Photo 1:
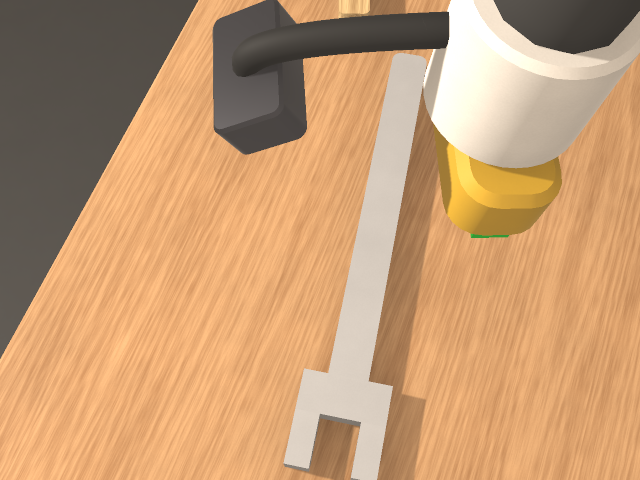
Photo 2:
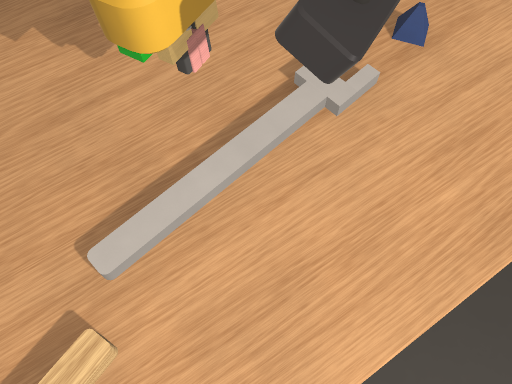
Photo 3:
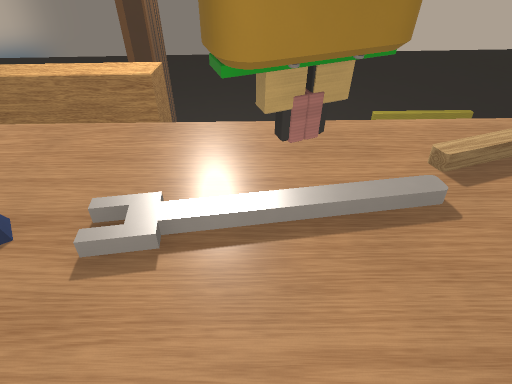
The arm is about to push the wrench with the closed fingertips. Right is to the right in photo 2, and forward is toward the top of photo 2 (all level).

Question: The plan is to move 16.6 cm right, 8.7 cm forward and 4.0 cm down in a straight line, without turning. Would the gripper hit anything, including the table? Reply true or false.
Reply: false
